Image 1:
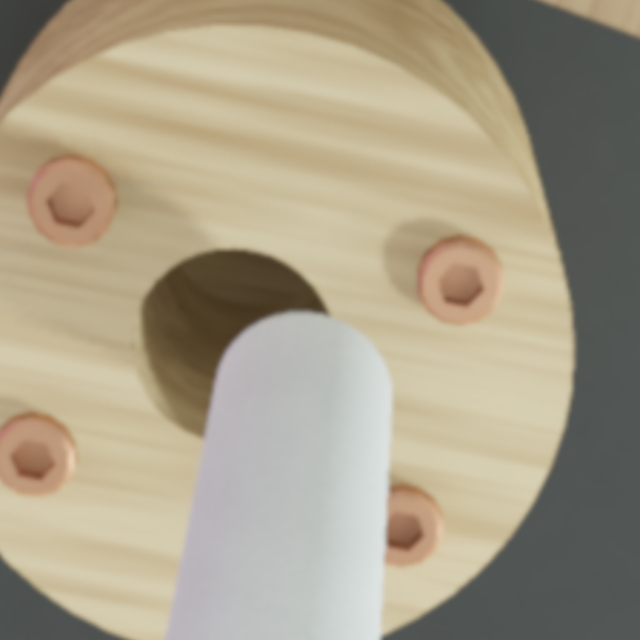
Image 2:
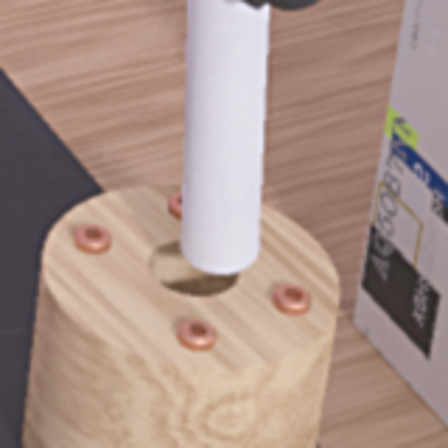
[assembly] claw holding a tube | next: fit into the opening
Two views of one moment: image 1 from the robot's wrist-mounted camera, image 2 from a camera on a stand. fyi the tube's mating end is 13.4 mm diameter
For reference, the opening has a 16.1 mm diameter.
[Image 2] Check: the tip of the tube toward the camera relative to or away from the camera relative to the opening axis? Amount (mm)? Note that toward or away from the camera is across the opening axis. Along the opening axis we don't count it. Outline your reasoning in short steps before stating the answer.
Image 2: tip at (219,252), opening at (193,268)
Image 1: tip at (304,389), opening at (234,348)
Let g be the gap along the axis, d the offset away from image 2's camera, and s the offset to the right in image 2
s ≈ 4.1 mm
In image 2 it looks 3.4 mm out along the axis: 0.8 g + 0.59 d = 3.4
In image 1 it looks 2.3 mm out along the axis: 0.33 g - 0.68 d - 0.66 s = 2.3
Solving: g = 7.1 mm, d = -3.9 mm
Answer: Toward, 3.9 mm
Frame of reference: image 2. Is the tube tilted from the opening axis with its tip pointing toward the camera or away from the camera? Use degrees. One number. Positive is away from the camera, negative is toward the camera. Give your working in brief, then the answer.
If it were straight, the tube would be seen about 54° from end-on
It's seen about 51° from end-on
Its back end leans 54 - 51 = 3° toward the camera, so its tip points away from the camera
Answer: +3
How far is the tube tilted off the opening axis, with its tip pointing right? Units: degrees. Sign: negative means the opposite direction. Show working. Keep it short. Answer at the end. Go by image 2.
Tip at (219,252)
50 mm back along its center line: (227,15)
If it were straight, that would be at (253,9)
The difference has a component of 24.5 px left
At about 6.04 px/mm, that's 24.5 / 6.04 = 4.1 mm
Its back end leans asin(4.1 / 50) = 5° that way, so its tip points right
Answer: +5
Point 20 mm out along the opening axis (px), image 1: (222,441)
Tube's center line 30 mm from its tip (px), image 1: (279,585)
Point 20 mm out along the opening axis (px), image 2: (206,175)
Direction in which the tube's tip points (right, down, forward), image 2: [0.03, 0.88, 0.48]
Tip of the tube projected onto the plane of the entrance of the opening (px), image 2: (214,285)
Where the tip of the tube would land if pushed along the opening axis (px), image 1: (305,358)
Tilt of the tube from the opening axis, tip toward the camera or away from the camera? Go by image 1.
Toward
